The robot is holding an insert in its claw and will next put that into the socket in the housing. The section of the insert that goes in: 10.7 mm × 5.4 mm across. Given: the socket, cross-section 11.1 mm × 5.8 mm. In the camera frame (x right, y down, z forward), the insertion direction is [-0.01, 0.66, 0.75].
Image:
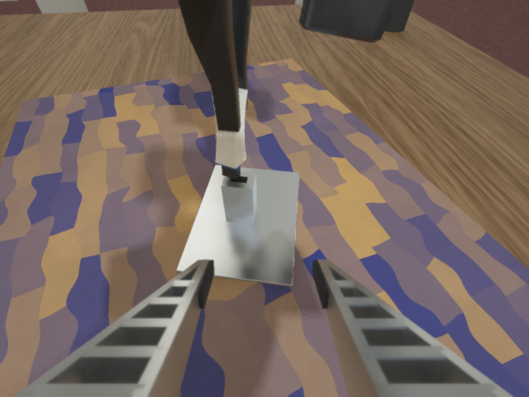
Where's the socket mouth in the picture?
[238, 179]
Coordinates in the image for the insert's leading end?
[231, 175]
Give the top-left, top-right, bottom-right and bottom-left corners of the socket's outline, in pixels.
[231, 175], [248, 176], [246, 183], [229, 181]
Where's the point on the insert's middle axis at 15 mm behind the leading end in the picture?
[230, 154]
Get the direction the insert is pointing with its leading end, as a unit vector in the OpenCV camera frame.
[-0.05, 0.80, 0.60]
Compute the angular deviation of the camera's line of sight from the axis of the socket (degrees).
46
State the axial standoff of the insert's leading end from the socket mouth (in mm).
2.6
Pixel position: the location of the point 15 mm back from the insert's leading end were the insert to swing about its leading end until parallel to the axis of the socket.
[229, 157]
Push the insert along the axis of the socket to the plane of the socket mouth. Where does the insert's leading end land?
[231, 178]
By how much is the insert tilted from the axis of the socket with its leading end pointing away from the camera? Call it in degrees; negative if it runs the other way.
-11
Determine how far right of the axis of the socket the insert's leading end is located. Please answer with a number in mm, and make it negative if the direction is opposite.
-4.6
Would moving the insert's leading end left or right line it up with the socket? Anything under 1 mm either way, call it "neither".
Right
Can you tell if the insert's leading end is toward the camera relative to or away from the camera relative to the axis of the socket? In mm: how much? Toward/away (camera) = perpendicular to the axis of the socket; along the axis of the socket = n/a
1.2 mm away
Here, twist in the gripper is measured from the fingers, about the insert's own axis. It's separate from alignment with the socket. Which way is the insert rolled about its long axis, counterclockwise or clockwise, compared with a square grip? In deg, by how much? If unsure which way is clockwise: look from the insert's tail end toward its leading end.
19° clockwise
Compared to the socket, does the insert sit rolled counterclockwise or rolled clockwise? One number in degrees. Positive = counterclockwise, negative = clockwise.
-19
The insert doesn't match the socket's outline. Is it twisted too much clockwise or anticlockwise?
clockwise
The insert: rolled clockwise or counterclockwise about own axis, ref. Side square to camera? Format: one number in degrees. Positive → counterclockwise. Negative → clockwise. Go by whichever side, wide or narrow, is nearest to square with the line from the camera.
-31
